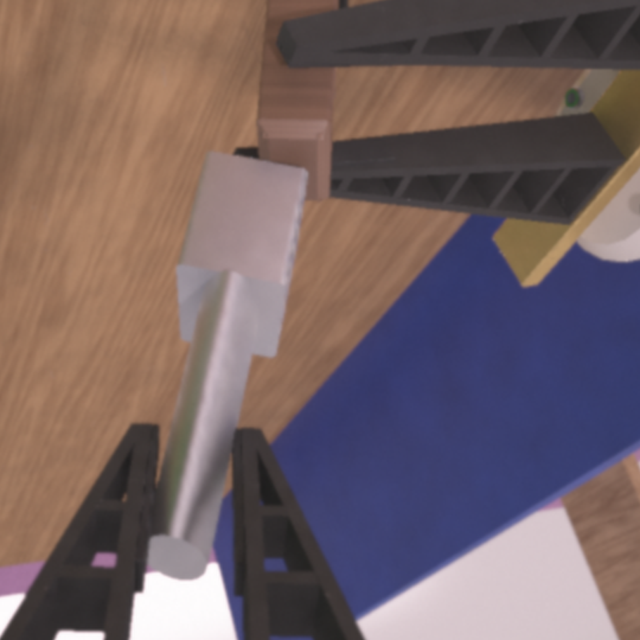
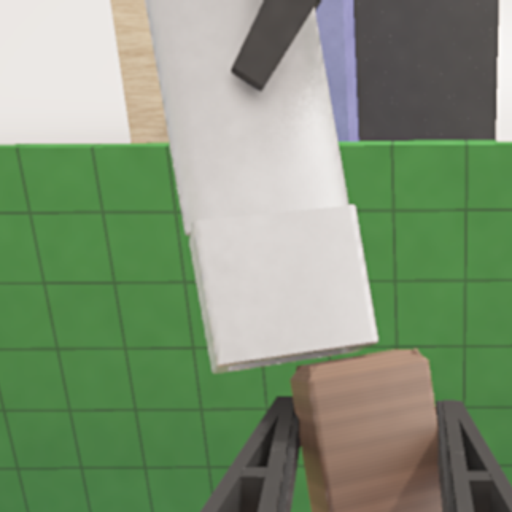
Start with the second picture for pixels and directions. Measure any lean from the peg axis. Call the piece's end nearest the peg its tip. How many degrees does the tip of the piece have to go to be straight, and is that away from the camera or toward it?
6°, away from the camera
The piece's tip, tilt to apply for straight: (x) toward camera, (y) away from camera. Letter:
y
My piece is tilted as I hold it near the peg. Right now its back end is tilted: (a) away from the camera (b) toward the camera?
a
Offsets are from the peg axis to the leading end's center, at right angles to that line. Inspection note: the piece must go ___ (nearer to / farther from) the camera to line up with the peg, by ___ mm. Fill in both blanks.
Nearer to, 4.2 mm
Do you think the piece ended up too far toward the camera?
No
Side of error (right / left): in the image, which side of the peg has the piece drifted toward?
Left
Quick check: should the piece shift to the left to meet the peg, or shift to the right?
It should shift to the right.
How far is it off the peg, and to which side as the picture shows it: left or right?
9.6 mm to the left
